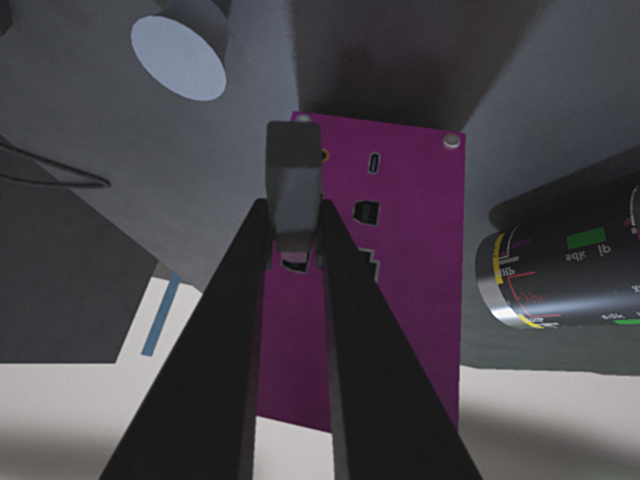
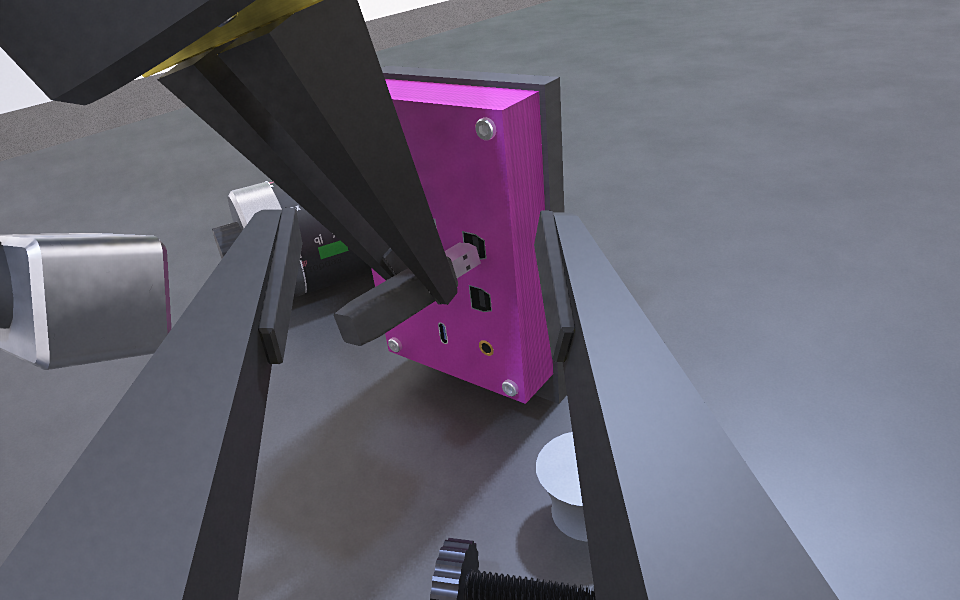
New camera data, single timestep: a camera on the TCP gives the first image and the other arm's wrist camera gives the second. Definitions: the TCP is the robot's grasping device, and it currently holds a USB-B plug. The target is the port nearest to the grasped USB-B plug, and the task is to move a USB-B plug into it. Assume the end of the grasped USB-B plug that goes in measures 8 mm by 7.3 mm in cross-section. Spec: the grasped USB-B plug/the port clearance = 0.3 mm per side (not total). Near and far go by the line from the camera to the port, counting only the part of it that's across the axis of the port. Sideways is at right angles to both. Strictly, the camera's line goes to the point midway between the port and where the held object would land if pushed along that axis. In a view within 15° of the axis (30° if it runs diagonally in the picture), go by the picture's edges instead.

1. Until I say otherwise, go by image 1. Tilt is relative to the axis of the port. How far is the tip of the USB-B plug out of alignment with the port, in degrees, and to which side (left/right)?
5 degrees, left
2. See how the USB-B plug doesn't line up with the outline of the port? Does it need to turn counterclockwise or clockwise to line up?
clockwise
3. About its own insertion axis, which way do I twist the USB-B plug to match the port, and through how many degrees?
Clockwise, through 13 degrees.
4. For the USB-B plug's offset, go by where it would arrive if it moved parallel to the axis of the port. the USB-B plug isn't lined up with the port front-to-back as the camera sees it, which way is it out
back, away from the camera
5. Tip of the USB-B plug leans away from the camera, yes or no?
Yes
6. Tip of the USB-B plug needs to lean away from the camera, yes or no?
No
